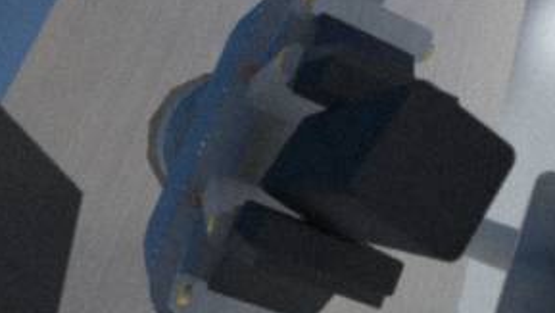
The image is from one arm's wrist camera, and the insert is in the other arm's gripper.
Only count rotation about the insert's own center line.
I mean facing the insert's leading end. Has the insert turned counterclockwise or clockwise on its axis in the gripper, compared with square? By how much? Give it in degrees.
Clockwise, 13°
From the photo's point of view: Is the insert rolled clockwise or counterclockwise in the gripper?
Clockwise
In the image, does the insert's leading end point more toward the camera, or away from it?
Toward
